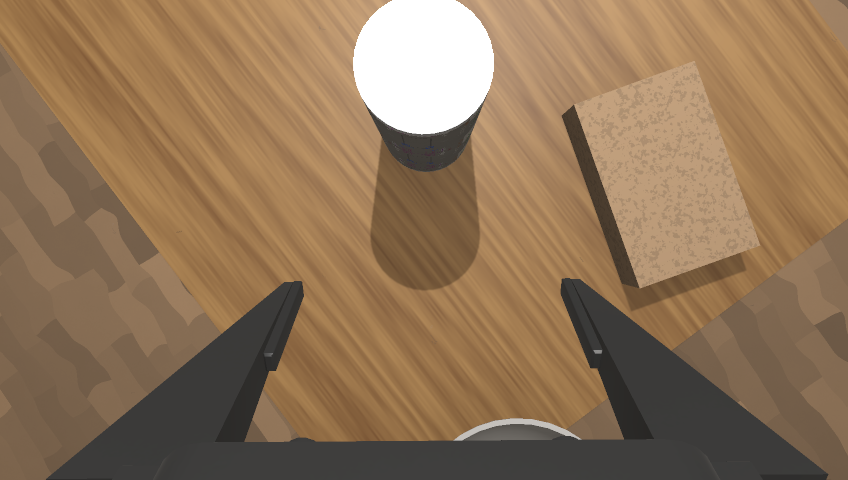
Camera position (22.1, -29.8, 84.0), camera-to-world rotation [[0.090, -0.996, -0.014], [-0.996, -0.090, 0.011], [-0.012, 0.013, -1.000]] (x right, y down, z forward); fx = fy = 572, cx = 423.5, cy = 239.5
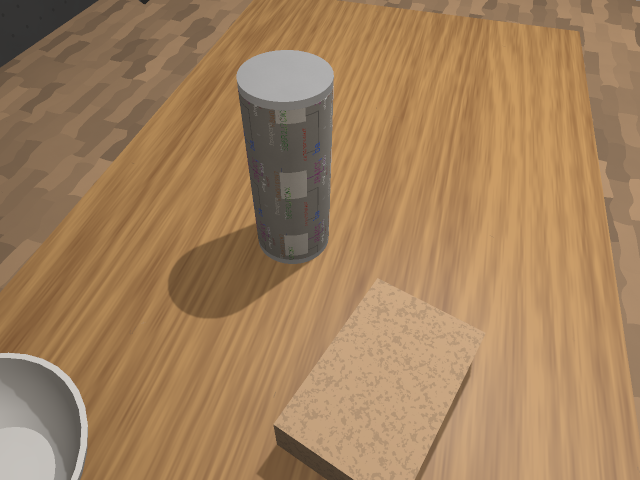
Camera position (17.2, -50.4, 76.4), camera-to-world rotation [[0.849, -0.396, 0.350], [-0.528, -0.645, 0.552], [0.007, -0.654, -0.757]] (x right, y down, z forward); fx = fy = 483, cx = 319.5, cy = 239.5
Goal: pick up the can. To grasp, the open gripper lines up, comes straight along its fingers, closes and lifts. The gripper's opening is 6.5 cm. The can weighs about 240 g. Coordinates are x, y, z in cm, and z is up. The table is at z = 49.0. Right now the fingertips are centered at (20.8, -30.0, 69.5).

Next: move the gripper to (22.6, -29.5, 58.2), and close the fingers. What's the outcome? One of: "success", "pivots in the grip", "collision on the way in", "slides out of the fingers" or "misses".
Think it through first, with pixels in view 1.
Open fingertips: (353, 222) and (497, 220)
Their height above the table: 9.2 cm
Way in: clear.
Between the pads: nothing. They close 3.3 cm to the side of it.
Answer: misses
